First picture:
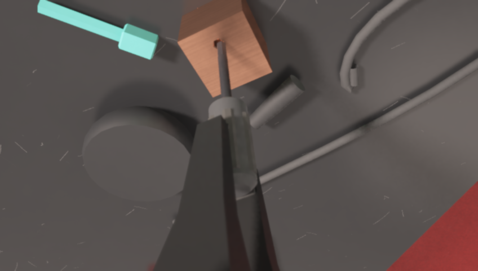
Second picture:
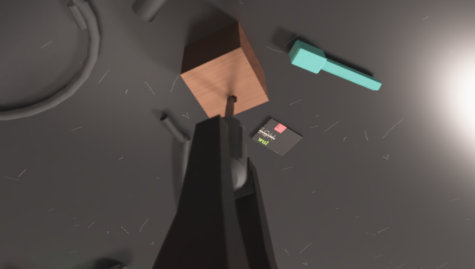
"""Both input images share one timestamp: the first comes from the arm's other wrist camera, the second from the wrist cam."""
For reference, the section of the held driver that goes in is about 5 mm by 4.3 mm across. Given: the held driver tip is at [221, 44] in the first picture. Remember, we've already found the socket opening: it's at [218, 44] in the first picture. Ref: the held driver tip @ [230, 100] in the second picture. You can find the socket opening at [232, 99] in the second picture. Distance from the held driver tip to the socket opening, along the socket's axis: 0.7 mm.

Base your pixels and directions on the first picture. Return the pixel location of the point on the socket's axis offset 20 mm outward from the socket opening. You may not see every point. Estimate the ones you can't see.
[218, 63]
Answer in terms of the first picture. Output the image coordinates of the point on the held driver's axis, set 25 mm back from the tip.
[224, 79]
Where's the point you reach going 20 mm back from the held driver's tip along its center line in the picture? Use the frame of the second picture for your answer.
[229, 113]
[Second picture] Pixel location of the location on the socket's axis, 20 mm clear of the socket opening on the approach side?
[234, 120]
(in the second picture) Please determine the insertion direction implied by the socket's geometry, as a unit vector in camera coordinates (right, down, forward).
[-0.04, -0.65, 0.76]
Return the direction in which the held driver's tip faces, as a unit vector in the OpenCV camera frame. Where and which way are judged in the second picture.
[0.02, -0.44, 0.90]
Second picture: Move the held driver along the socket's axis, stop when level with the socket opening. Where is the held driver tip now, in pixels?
[230, 99]
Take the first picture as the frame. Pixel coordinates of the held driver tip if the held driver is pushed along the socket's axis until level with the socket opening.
[221, 43]
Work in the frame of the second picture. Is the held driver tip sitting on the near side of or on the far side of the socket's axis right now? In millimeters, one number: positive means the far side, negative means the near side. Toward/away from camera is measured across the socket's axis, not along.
+0.2
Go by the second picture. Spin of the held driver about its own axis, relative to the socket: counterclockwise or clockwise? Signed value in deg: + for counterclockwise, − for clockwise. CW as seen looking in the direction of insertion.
+0.5
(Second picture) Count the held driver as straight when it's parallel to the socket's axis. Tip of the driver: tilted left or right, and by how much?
Right by 2.9°
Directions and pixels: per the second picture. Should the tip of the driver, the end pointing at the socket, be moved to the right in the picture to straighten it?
No
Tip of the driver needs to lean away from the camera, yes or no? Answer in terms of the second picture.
No
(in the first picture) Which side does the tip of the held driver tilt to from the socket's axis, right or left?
Left
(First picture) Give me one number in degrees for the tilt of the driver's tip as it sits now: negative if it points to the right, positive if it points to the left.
+3.7°
